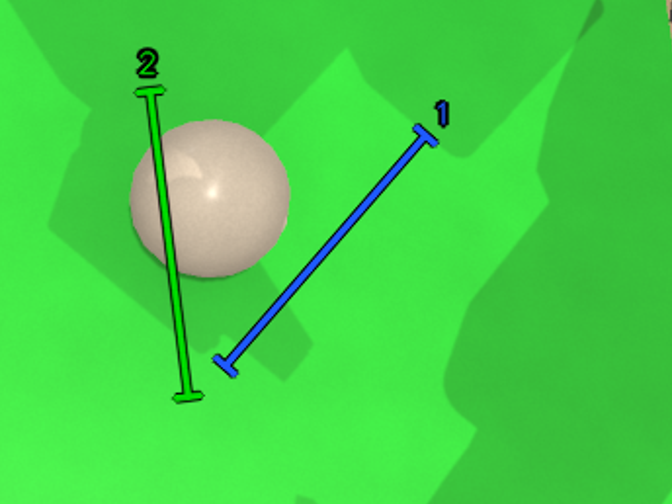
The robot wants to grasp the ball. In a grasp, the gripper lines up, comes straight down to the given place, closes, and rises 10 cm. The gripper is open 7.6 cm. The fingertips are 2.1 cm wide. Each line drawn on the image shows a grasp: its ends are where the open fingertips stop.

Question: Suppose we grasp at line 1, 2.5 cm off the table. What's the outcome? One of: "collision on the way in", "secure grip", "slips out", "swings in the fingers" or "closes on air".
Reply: closes on air
